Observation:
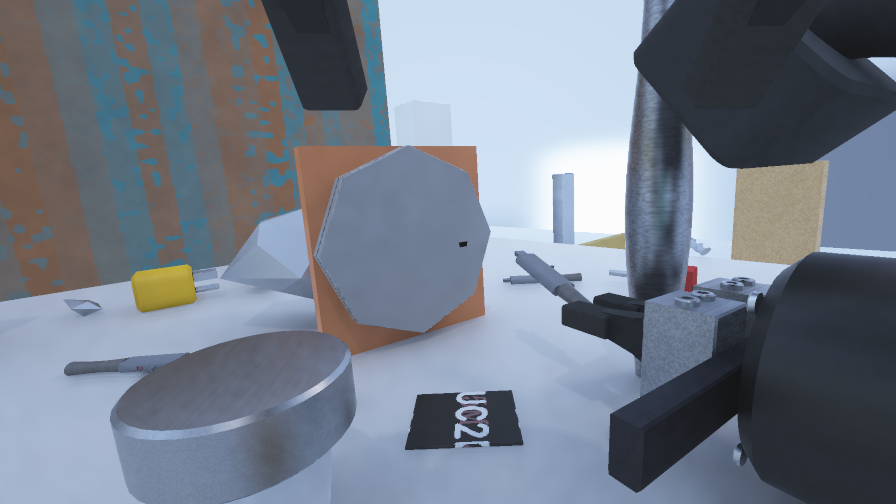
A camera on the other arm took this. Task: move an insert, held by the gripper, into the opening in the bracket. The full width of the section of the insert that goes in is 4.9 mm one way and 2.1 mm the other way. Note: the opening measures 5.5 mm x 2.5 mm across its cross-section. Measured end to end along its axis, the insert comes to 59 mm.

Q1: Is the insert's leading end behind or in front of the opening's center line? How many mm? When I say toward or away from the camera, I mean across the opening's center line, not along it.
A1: behind, 6.0 mm

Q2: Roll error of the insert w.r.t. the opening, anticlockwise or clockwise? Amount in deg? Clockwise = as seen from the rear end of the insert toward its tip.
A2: Hard to tell from this view: probably between 23 deg clockwise and 8 deg anticlockwise. A closer look or another angle would help.
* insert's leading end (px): (518, 252)
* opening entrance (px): (463, 244)
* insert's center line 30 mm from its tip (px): (559, 286)
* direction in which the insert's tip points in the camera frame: [-0.43, -0.44, 0.79]
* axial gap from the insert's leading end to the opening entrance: 36.2 mm
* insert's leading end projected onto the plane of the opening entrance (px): (472, 245)
